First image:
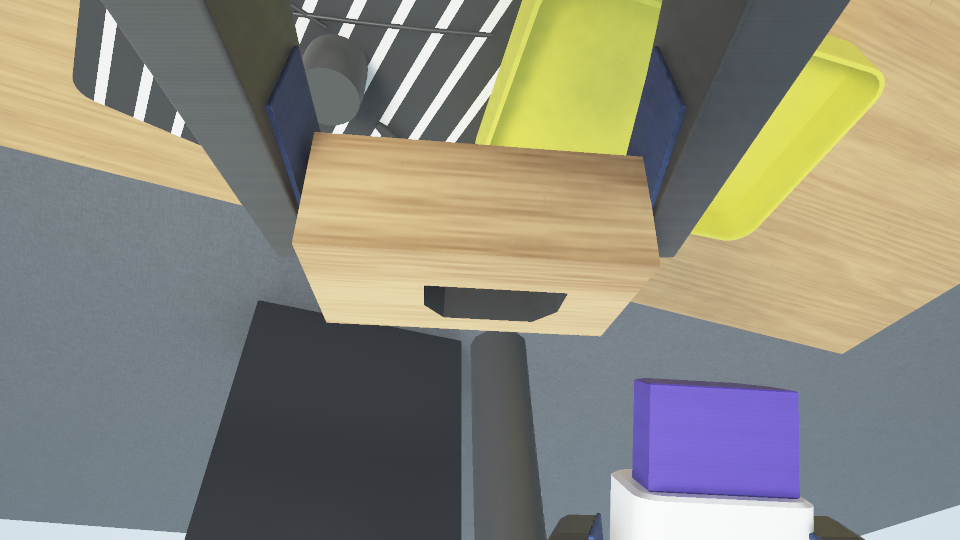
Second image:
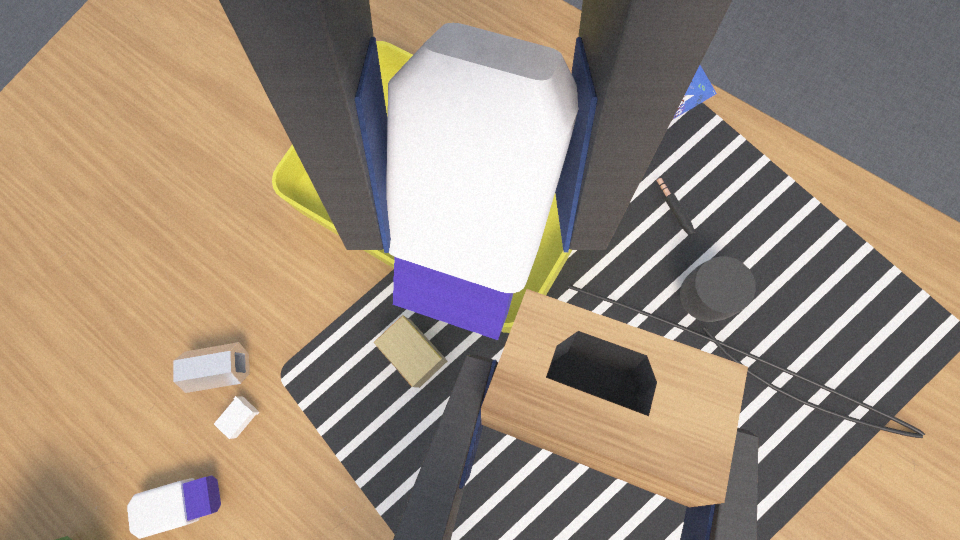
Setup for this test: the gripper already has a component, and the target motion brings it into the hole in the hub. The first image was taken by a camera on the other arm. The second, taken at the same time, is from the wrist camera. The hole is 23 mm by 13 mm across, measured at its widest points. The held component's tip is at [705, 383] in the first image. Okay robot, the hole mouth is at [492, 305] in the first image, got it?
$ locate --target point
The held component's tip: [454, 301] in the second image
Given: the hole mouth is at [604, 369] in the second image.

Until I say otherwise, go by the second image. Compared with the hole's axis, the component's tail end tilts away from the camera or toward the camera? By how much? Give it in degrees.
away, 20 deg
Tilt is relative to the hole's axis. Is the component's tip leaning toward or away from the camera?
It's leaning toward the camera.
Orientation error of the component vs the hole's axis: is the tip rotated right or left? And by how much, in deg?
left, 2 deg
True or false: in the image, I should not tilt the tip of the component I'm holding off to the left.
True
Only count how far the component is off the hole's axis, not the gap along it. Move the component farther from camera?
No
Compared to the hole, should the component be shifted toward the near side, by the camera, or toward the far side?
Toward the near side, 1 mm.
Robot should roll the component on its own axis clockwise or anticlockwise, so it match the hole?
clockwise
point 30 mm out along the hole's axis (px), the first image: [490, 496]
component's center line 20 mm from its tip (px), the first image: [705, 513]
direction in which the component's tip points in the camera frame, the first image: [0.06, -0.99, 0.12]
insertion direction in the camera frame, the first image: [0.02, -0.89, 0.45]
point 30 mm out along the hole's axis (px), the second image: [641, 320]
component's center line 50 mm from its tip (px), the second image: [491, 73]
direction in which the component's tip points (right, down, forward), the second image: [-0.14, 0.70, 0.70]
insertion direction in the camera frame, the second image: [-0.01, 0.44, 0.90]
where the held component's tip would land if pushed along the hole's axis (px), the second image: [456, 322]
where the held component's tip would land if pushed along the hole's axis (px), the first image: [693, 312]
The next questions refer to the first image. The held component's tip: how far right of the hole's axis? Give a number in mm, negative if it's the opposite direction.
33
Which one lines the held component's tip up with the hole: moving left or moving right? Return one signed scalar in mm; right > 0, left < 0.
-33
